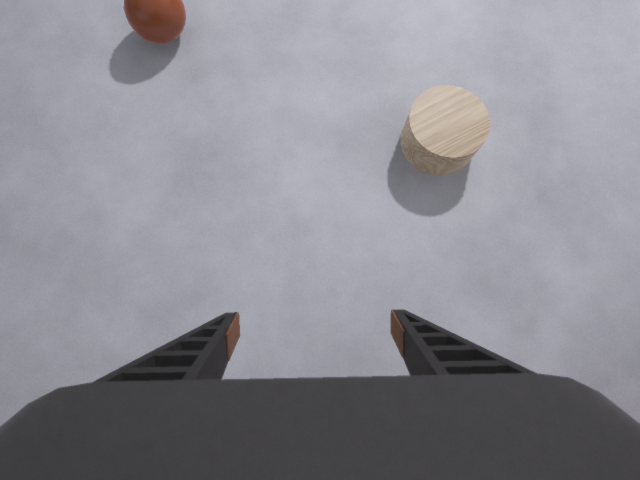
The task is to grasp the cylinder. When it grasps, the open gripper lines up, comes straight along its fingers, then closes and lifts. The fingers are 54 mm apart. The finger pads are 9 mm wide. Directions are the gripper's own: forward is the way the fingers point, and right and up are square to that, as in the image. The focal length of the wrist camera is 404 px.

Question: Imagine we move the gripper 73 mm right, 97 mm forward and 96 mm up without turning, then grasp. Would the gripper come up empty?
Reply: Yes.

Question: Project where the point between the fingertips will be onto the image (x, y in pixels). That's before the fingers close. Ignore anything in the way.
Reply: [443, 89]

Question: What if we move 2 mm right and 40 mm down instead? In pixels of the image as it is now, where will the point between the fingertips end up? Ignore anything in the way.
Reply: [323, 423]

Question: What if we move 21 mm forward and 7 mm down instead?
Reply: [315, 319]

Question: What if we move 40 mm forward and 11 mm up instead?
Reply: [314, 265]

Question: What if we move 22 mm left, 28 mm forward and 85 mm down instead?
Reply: [270, 474]
